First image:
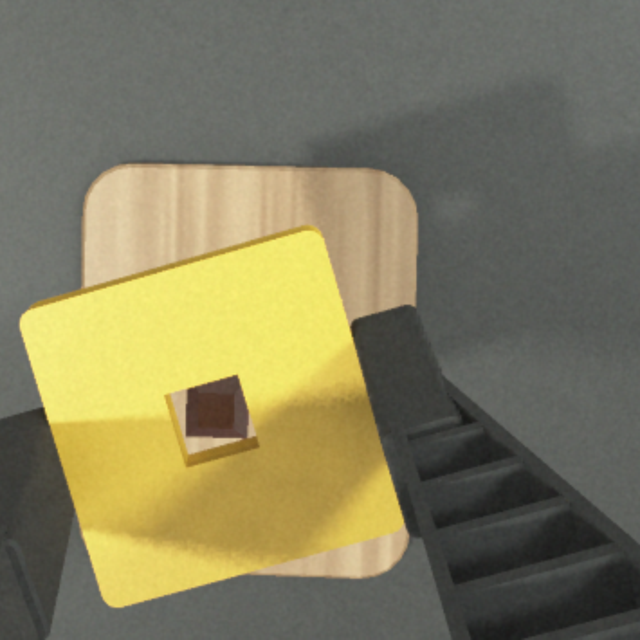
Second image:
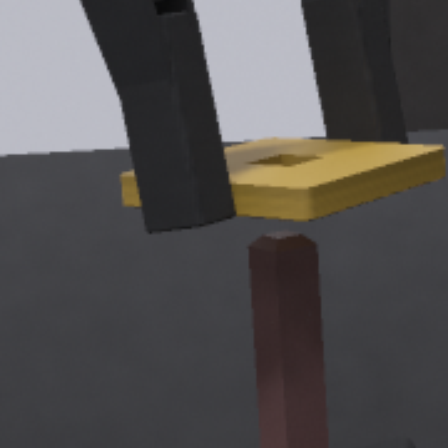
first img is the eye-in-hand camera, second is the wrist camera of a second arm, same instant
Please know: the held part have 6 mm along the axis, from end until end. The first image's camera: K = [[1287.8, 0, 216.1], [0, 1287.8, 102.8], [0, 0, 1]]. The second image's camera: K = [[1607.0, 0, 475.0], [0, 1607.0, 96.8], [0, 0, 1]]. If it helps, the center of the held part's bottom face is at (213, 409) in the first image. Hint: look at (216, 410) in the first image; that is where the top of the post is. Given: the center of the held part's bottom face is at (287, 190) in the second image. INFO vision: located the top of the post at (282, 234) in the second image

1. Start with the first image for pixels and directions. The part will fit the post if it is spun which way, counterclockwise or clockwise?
clockwise
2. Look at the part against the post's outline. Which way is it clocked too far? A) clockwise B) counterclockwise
B
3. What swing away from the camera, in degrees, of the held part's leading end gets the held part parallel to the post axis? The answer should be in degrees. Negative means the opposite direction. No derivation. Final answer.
0
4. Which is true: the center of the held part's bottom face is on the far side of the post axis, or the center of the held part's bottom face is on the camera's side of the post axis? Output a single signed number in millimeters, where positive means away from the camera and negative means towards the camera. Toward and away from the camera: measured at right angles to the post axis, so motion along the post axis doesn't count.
-3
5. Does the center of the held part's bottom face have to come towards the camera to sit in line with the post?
No
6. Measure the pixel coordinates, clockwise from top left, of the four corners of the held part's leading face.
(23, 305), (317, 220), (404, 513), (111, 593)
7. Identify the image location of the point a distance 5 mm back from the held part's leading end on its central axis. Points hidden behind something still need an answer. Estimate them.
(212, 419)
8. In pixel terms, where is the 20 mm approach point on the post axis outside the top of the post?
(209, 453)
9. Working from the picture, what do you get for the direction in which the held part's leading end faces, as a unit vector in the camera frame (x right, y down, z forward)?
[0.04, -0.05, 1.00]
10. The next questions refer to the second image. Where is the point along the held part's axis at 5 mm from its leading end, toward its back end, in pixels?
(286, 164)
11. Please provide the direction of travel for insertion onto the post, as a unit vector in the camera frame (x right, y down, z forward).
[0.04, 0.99, 0.13]
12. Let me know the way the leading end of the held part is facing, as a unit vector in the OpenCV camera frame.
[0.05, 0.99, 0.13]
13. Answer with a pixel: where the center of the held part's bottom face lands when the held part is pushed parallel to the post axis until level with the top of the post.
(290, 236)
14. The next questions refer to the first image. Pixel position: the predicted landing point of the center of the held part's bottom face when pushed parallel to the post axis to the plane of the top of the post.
(216, 392)
